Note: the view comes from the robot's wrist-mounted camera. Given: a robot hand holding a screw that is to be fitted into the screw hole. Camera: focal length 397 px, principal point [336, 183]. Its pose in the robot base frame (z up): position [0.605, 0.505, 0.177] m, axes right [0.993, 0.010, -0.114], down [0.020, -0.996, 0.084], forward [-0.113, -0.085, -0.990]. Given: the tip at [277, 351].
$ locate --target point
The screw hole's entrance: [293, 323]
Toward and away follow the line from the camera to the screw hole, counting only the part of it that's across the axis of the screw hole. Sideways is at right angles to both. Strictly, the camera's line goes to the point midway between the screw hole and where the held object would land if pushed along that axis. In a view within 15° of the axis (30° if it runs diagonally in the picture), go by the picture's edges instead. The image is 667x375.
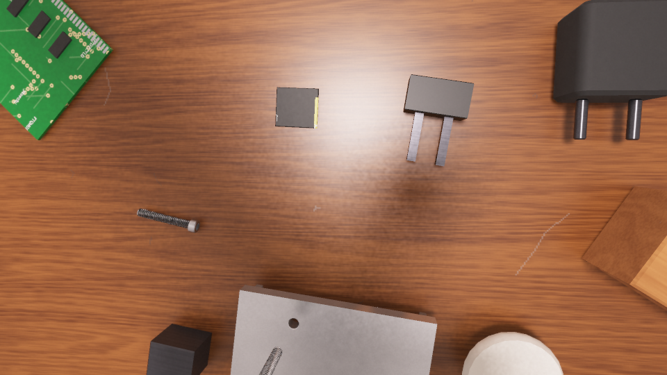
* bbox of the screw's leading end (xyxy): [272, 346, 282, 356]
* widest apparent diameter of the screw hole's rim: 11 px
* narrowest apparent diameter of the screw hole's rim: 10 px
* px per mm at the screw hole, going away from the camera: 2.2
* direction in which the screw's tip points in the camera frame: [0.11, -0.08, 0.99]
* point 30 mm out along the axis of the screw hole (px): [274, 361]
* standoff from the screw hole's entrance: 20 mm
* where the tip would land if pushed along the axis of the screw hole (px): [289, 328]
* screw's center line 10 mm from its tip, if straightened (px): [270, 365]
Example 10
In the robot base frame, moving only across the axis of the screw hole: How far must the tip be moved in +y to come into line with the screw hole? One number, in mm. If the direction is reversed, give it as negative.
2
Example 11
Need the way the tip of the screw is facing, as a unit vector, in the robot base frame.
[0.00, 0.00, -1.00]
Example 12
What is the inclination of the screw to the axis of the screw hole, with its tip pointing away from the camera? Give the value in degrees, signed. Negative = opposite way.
0
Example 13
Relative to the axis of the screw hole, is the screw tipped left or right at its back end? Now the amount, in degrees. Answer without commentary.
0 deg
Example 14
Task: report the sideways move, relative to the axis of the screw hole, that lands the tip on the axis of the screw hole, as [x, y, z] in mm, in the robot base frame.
[1.6, 2.0, 0.0]
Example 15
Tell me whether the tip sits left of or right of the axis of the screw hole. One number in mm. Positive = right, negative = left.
-1
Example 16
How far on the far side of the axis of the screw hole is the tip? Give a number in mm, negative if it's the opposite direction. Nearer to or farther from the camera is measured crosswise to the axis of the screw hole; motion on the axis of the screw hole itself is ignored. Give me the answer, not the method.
3
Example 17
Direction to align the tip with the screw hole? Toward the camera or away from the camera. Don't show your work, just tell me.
toward
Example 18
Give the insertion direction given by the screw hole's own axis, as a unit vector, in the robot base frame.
[0.00, 0.00, -1.00]
